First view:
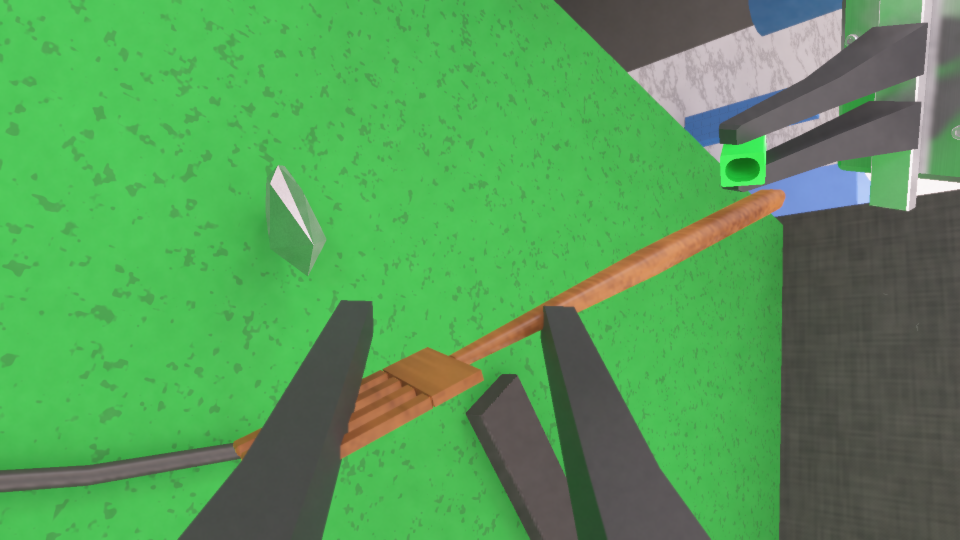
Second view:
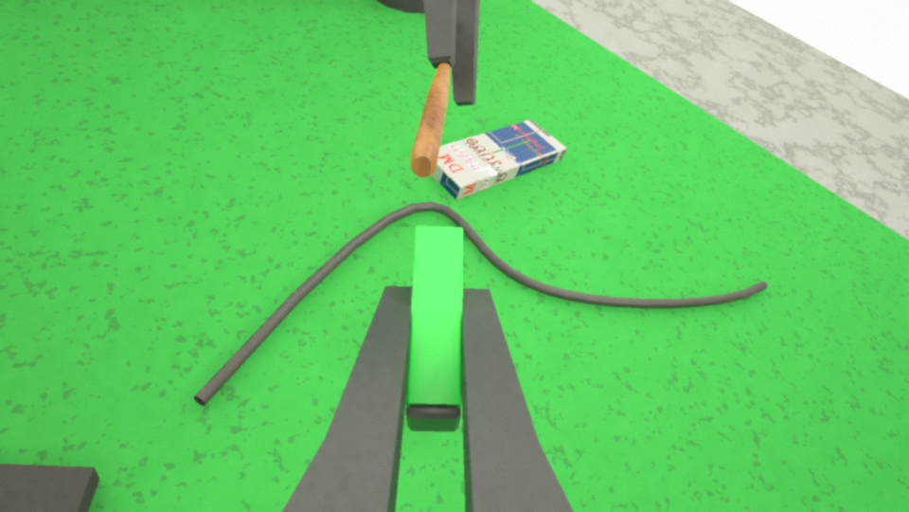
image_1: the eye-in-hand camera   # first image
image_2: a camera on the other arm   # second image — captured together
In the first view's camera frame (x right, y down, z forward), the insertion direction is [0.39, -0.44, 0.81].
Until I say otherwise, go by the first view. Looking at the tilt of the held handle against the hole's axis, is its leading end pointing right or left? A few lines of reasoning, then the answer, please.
Leading end at (776, 195)
50 mm back along its center line: (657, 257)
If it were straight, that would be at (777, 278)
The difference has a component of 122.5 px left
At about 4.94 px/mm, that's 122.5 / 4.94 = 24.8 mm
Its rear end leans asin(24.8 / 50) = 30° that way, so its leading end points right
Final answer: right
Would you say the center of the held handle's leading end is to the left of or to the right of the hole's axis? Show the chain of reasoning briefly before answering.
Leading end at (776, 195), hole at (742, 169)
Gap along the axis ≈ 12.7 mm
Pushed straight in, it lands at (776, 180)
Its miss has a component of 35.1 px right
Scale that way ≈ 3.79 px/mm
Offset = 35.1 / 3.79 = 9.3 mm
Final answer: right
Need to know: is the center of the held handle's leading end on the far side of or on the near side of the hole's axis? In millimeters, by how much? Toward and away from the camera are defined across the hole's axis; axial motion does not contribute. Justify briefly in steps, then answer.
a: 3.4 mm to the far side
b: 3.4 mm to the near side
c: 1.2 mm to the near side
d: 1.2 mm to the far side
The first view: leading end at (776, 195), hole at (742, 169)
The second view: leading end at (422, 167), hole at (439, 241)
Let g be the gap along the axis, d the offset away from the first view's camera, and s the offset to the right in the first view
s ≈ 9.2 mm
In the first view it looks 6.3 mm out along the axis: 0.3 g + 0.95 d - 0.08 s = 6.3
In the second view it looks 15.5 mm out along the axis: 0.86 g - 0.04 d + 0.51 s = 15.5
Solving: g = 12.7 mm, d = 3.4 mm
Final answer: a
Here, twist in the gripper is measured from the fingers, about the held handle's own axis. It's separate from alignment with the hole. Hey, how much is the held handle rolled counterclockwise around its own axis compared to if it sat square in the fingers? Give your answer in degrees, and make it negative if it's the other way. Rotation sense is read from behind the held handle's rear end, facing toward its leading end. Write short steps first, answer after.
Across its leading end, its midline runs from (776, 189) to (777, 201)
Square in the fingers, that would run from (779, 189) to (774, 201)
So it's rolled about 27° counterclockwise
Final answer: 27
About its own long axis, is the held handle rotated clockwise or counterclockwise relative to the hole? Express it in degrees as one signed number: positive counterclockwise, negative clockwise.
6
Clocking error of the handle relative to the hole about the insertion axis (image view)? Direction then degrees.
CCW 6 deg
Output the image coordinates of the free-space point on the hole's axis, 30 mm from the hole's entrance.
(737, 206)
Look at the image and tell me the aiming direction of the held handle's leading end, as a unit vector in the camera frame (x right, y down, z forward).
[0.79, -0.34, 0.50]
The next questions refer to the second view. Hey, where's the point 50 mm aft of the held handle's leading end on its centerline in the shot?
(437, 99)
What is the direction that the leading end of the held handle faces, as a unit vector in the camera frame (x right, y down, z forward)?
[-0.04, 0.52, -0.86]
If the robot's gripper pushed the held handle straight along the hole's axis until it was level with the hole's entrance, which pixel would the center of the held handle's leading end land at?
(419, 218)
